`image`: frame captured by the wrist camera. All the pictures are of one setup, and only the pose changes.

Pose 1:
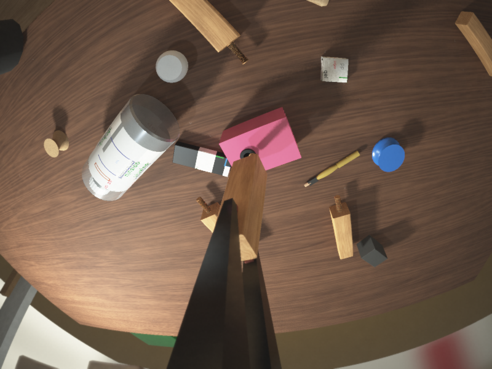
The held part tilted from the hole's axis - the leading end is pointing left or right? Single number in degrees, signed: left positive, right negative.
-4.3
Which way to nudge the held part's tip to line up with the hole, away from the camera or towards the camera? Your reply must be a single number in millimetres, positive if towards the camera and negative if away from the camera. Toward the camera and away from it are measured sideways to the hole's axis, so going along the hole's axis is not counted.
-2

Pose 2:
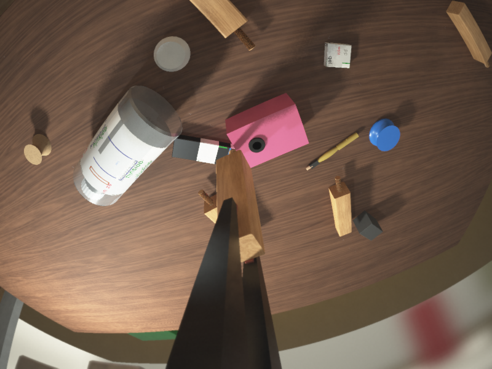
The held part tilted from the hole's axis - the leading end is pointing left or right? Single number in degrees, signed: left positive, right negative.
-0.7
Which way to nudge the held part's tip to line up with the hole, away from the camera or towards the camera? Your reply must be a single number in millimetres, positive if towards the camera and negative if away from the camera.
1

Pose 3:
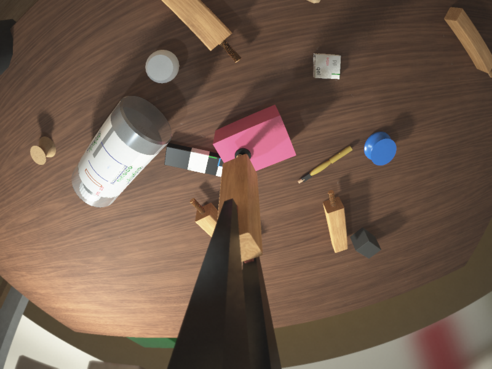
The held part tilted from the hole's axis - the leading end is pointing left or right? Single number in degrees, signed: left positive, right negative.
-1.0
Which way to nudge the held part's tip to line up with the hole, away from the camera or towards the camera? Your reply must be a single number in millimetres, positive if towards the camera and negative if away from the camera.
1

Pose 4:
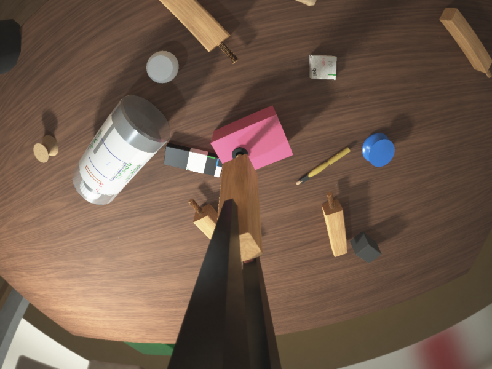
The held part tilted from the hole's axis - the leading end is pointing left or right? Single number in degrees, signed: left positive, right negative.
0.0
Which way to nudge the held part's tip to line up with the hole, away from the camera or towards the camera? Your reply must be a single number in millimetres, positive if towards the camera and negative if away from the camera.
0

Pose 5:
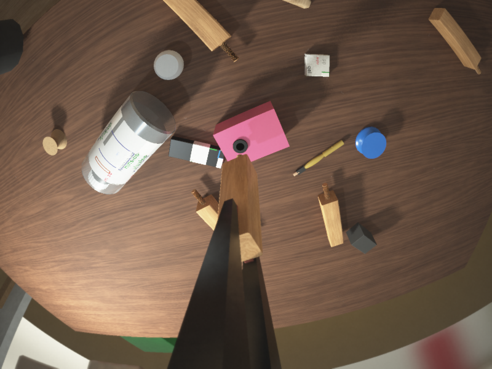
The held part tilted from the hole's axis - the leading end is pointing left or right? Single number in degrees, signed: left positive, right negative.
0.0
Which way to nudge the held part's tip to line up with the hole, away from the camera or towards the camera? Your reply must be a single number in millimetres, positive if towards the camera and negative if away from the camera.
0

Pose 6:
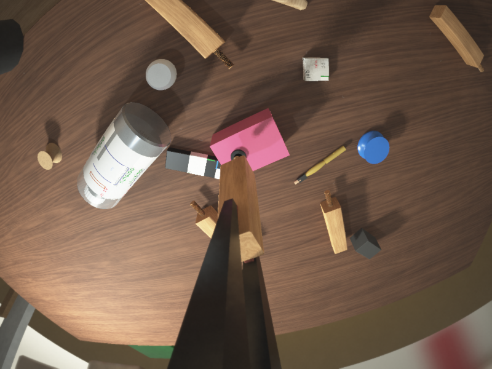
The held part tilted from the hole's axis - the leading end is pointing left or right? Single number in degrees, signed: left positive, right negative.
1.1
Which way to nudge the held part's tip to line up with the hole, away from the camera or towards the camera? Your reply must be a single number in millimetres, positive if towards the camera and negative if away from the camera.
-3

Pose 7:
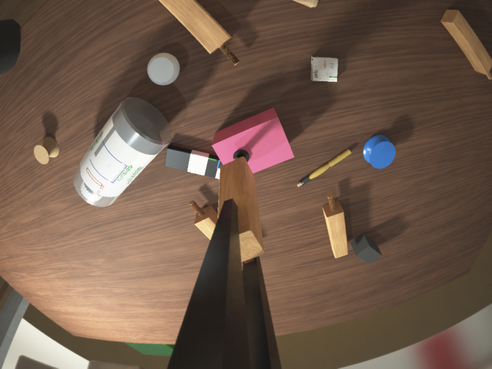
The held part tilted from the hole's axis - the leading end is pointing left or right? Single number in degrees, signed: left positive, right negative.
2.1
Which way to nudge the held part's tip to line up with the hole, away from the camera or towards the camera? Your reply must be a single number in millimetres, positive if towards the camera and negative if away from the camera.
2

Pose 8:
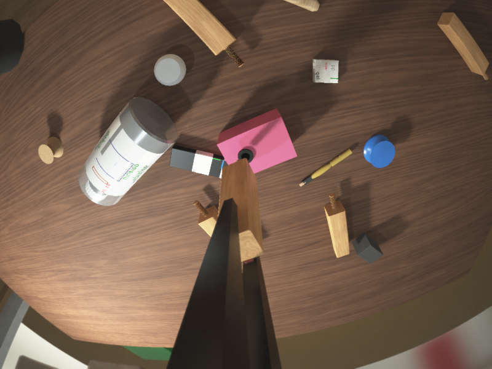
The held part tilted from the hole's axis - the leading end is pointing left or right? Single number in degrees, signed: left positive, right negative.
0.5
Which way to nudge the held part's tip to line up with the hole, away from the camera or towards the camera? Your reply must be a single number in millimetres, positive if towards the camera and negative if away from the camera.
2
